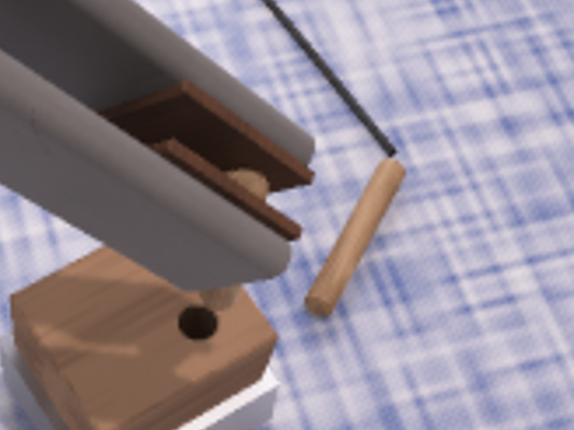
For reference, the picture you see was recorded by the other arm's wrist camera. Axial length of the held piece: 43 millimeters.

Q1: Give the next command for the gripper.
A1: Tilt the held piece's tail end 5° further from the camera, pivoting on its tip. Shift the held piece 2.2 mm to the left and 1.2 mm nearer to the camera. Then slide it straight in.
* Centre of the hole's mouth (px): x=198, y=322
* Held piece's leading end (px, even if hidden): x=218, y=294
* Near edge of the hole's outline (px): x=193, y=339
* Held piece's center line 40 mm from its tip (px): x=243, y=193
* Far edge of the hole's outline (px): x=202, y=304
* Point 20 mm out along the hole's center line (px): x=210, y=271
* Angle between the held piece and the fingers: 49°
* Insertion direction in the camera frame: [-0.06, 0.40, 0.92]
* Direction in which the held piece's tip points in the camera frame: [-0.03, 0.31, 0.95]
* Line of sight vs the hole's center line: 25°
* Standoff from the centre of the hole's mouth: 10.3 mm
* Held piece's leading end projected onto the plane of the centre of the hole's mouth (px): x=211, y=319
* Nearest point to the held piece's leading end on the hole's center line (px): x=204, y=297
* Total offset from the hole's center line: 2.5 mm
